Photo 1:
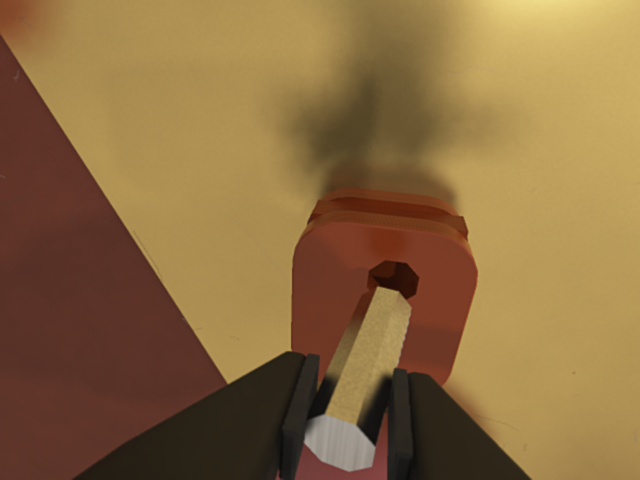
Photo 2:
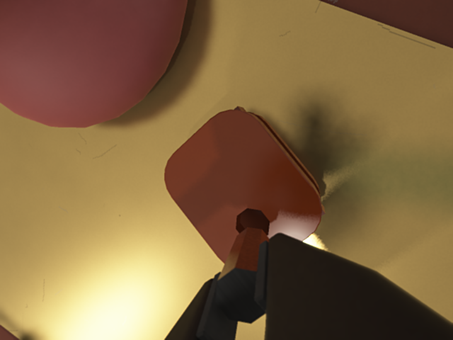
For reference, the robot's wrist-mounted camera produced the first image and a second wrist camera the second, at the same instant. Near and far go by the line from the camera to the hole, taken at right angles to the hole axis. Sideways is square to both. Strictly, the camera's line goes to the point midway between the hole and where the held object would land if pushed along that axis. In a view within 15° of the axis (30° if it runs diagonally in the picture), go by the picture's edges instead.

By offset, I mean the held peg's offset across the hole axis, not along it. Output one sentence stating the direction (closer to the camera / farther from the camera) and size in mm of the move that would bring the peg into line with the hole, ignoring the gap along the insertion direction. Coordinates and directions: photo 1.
Move it 3.1 mm farther from the camera.
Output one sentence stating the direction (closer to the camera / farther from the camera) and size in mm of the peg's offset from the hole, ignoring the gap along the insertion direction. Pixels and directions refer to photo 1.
The peg is 3.1 mm closer to the camera.
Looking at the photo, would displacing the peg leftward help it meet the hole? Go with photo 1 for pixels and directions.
No
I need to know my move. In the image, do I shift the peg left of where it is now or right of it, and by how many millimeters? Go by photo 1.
Right of it, 1.6 mm
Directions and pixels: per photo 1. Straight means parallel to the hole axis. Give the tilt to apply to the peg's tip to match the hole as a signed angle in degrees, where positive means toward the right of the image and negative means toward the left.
-10°
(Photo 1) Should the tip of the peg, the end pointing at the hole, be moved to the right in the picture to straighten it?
No
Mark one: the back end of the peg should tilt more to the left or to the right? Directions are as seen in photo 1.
right
